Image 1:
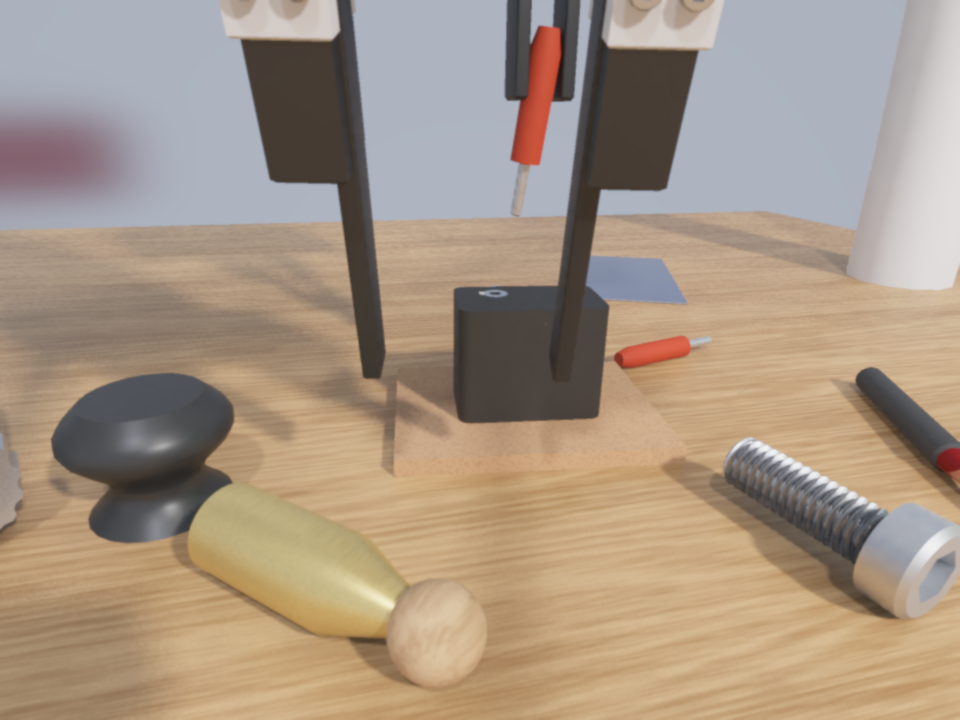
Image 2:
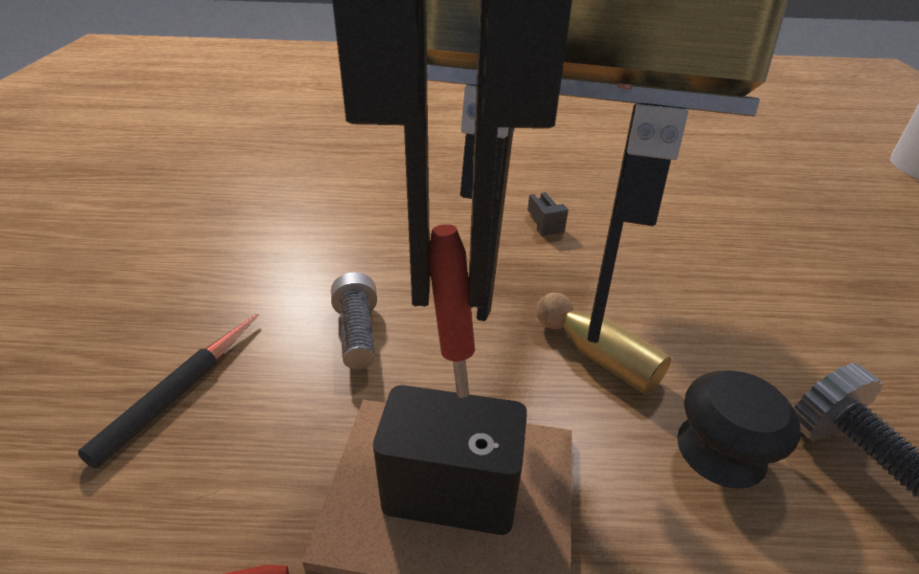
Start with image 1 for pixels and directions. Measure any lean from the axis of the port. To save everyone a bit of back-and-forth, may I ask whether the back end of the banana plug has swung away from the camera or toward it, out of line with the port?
Toward
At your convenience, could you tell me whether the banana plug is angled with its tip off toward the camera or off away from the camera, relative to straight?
Away
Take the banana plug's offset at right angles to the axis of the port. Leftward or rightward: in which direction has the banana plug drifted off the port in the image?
Rightward
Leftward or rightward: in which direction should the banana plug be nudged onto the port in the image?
Leftward
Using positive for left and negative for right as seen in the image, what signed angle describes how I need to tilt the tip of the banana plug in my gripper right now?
-8°
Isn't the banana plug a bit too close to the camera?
No
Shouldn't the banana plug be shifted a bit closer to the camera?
Yes
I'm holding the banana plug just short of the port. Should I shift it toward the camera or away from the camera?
I should shift it toward the camera.
